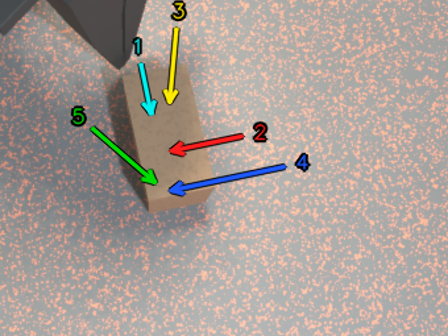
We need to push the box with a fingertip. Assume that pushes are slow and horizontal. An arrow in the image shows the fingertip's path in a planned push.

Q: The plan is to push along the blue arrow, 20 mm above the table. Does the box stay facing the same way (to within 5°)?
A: No.
